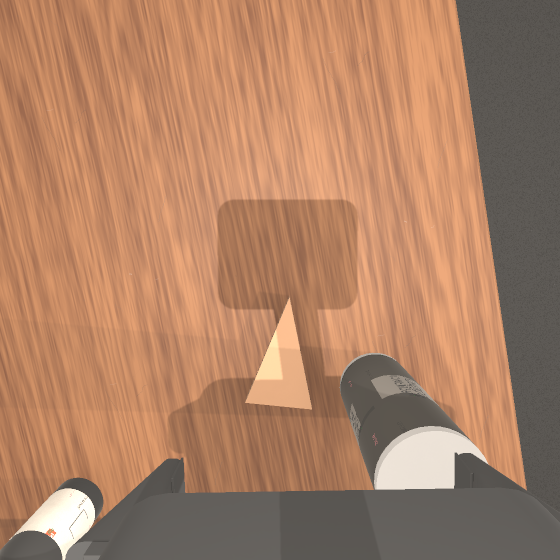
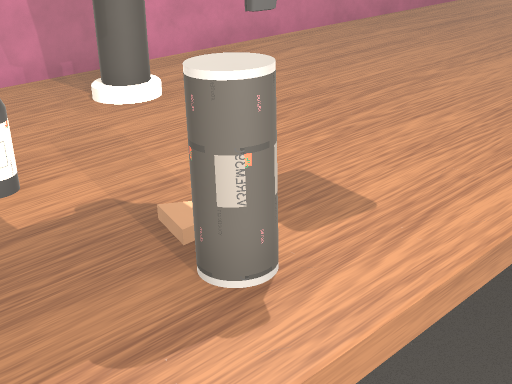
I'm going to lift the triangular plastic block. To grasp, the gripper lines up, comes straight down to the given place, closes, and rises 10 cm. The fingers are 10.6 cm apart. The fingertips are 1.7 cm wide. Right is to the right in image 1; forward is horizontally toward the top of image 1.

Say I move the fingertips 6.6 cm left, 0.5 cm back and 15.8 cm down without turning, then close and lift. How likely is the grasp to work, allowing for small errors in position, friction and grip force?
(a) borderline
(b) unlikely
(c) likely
b

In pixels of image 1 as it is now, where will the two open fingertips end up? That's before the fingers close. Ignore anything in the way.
[149, 368] and [286, 365]

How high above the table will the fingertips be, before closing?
0.2 cm
